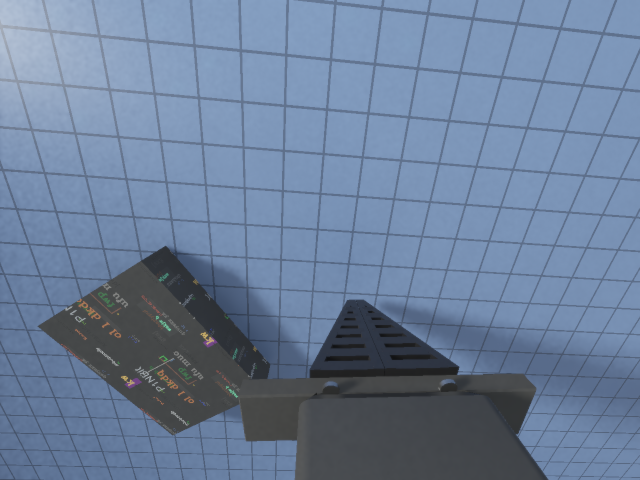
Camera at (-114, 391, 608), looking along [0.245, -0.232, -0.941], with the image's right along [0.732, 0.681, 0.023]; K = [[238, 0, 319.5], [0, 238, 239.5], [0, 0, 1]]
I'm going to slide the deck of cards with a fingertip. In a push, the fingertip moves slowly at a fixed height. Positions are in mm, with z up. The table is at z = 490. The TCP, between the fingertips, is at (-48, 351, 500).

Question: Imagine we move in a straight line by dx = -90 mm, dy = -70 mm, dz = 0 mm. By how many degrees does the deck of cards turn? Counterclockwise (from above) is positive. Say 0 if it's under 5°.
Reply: 28

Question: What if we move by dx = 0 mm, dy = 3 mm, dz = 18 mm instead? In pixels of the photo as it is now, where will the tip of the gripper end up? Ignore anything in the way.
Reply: (365, 322)
